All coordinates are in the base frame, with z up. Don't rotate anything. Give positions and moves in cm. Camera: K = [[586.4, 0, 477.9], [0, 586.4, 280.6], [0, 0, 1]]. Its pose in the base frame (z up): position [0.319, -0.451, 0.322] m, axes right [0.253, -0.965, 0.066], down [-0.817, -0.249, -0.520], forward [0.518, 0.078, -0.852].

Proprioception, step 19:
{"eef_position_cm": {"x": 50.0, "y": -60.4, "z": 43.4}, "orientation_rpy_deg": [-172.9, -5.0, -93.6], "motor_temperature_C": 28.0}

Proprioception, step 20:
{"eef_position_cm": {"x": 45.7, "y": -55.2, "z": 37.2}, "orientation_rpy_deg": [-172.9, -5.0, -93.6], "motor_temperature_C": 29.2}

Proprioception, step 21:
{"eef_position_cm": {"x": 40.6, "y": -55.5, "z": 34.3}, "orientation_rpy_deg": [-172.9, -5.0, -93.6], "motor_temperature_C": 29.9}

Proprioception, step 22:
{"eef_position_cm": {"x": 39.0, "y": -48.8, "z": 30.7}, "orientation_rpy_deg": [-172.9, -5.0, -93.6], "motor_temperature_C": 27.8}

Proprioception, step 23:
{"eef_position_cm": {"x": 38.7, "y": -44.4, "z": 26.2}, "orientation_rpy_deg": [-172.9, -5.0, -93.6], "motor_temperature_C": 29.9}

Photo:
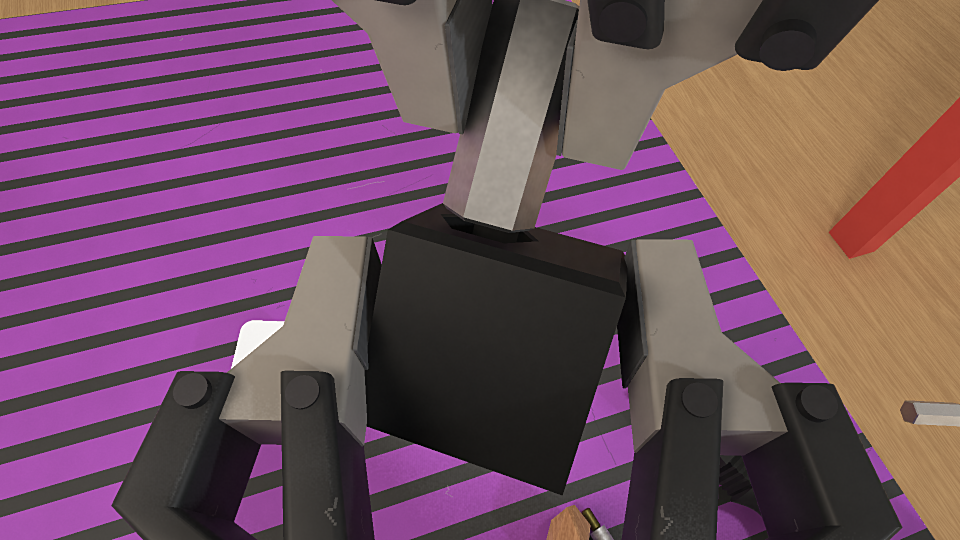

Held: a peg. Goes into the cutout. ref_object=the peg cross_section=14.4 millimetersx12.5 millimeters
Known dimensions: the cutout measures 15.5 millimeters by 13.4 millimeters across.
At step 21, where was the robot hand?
{"x": 40.6, "y": -55.5, "z": 34.3}

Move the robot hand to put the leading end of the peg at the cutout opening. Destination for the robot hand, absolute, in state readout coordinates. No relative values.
{"x": 38.8, "y": -44.4, "z": 25.9}
